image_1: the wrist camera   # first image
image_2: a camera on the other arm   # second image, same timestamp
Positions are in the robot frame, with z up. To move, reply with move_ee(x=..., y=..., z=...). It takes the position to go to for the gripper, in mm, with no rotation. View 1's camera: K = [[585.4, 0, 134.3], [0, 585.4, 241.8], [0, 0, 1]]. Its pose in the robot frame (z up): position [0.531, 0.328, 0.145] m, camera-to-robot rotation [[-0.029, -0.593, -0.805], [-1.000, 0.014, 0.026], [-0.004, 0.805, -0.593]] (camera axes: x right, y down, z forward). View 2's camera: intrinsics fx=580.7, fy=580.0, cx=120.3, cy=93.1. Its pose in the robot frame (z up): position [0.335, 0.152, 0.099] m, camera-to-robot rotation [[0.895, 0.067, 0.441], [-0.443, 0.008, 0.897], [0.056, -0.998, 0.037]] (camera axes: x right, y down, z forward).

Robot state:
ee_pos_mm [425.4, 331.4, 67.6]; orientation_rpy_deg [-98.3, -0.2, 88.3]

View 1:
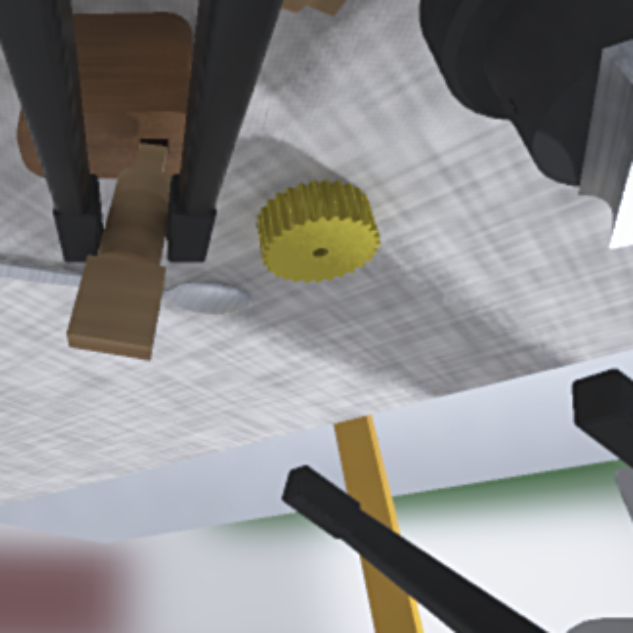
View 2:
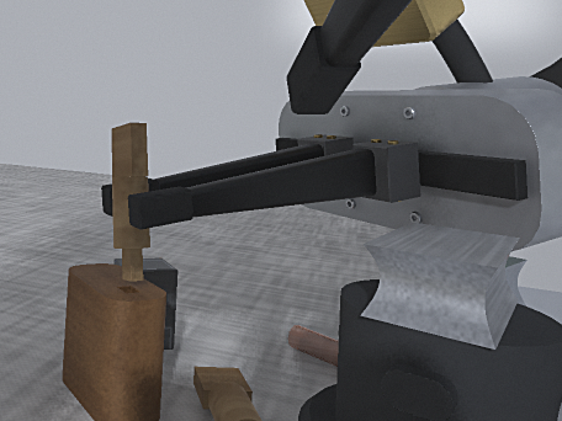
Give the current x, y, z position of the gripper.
[425.4, 331.4, 67.6]
